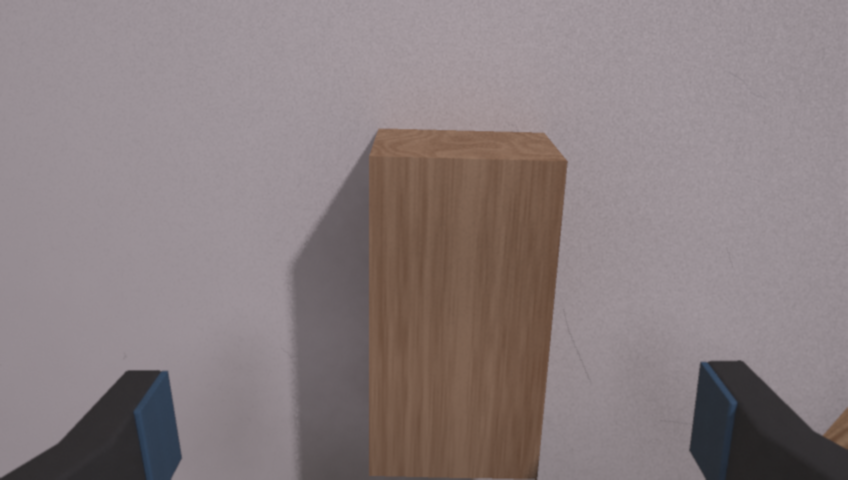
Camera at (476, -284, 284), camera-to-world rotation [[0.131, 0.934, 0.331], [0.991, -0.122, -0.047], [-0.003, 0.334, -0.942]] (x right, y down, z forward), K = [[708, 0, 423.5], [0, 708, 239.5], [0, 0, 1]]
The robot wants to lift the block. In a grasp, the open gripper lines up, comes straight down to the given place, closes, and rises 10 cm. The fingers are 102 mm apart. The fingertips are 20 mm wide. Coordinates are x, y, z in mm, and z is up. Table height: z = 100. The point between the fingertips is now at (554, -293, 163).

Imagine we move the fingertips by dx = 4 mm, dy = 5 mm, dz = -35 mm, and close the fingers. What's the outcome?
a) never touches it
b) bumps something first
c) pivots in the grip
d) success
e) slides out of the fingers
d
